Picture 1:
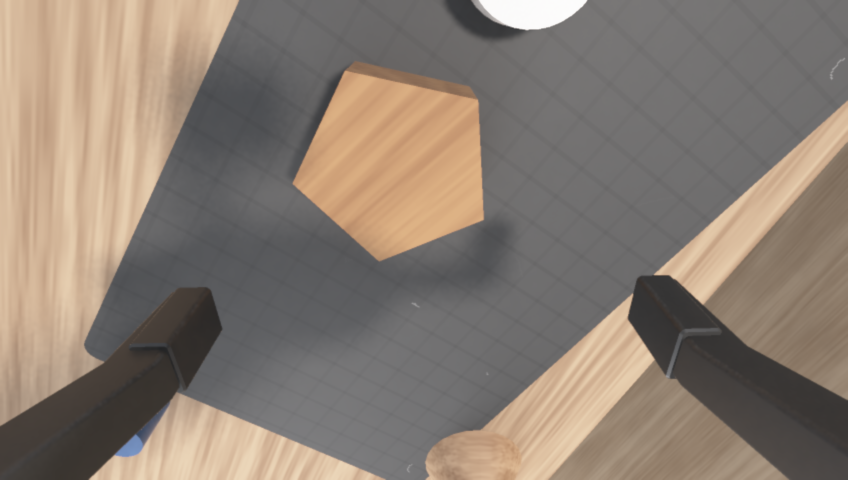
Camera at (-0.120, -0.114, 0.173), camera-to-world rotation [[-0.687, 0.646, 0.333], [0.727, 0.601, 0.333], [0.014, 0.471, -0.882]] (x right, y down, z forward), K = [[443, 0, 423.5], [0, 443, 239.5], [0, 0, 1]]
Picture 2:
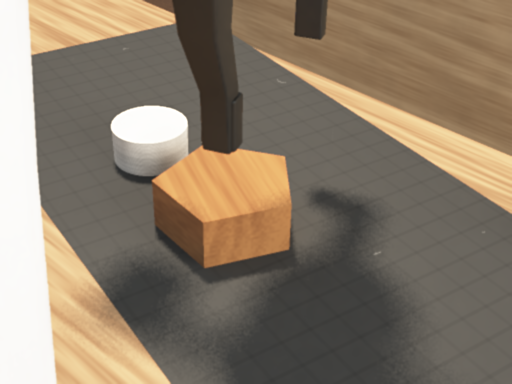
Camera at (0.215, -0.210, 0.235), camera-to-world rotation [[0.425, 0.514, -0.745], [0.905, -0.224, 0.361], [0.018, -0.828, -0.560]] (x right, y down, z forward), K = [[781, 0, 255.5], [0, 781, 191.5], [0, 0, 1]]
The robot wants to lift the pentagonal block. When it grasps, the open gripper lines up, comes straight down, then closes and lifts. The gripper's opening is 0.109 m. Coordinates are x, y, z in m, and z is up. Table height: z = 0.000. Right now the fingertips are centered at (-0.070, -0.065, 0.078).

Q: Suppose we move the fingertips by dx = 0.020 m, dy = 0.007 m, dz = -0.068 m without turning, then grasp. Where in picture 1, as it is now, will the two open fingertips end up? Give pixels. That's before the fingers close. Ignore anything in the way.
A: (272, 248) and (532, 241)

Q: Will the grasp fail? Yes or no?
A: Yes

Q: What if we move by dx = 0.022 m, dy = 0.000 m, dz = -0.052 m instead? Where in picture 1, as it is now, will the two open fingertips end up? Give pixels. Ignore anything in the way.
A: (240, 261) and (525, 253)

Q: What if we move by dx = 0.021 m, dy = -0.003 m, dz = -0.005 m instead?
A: (174, 335) and (555, 325)
